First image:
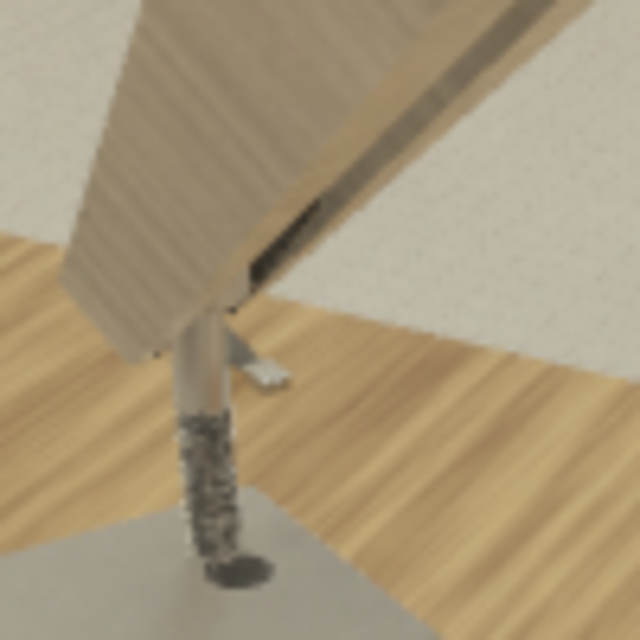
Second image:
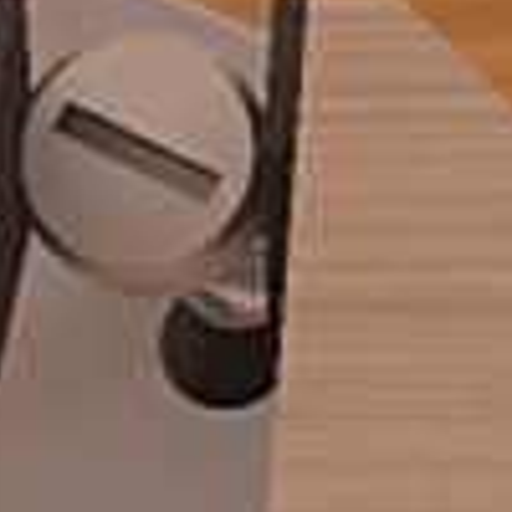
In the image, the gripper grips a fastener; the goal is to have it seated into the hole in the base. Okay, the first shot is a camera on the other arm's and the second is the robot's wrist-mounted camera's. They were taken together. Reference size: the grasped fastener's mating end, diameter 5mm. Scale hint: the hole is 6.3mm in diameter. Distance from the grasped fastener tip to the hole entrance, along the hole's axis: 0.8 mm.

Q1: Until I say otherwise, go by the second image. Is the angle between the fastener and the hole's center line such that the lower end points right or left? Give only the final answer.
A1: Right
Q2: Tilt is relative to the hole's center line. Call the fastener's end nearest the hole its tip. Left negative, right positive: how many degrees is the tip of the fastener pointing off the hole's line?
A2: 2°
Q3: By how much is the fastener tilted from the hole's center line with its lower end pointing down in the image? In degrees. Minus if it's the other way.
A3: 0
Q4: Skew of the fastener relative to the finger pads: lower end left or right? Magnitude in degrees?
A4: Right, 4°
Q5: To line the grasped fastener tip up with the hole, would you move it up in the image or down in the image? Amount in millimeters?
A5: Down, 3.0 mm
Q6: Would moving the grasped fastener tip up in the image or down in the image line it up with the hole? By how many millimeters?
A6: Down, 3.0 mm
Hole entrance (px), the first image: (238, 571)
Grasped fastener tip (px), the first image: (214, 552)
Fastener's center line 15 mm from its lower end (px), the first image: (202, 397)
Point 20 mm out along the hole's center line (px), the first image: (228, 358)
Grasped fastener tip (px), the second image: (237, 276)
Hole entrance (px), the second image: (226, 343)
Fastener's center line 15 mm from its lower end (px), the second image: (191, 220)
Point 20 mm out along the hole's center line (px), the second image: (179, 274)
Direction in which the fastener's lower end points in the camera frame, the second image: [0.05, 0.21, 0.98]
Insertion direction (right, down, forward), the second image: [0.02, 0.21, 0.98]
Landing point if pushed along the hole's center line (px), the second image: (239, 279)
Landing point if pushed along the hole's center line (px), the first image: (214, 559)
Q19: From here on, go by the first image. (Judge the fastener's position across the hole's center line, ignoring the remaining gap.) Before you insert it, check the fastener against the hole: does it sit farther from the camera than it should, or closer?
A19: Farther
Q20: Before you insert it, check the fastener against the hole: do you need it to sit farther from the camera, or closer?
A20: Closer
